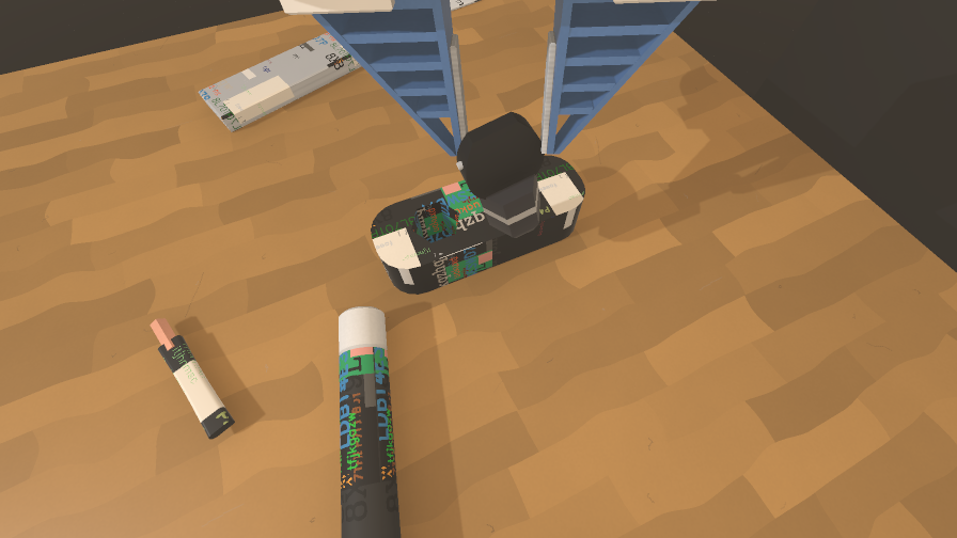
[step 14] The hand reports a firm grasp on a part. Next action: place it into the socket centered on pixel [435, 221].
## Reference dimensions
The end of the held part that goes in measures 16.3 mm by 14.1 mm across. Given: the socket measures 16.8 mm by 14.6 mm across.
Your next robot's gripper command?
Swing the part's tail end 11.7° right and 2.4° to the far side, pivoting on its lower end. Shift the part 25.5 mm left and 9.0 mm to the far side. Then guide it straight in.
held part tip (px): [517, 221]
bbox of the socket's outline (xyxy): [411, 202, 459, 241]
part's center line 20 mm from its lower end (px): [506, 179]
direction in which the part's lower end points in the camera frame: [0.20, 0.43, 0.88]
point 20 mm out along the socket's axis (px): [426, 180]
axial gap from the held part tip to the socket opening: 9.8 mm
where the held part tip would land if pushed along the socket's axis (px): [515, 239]
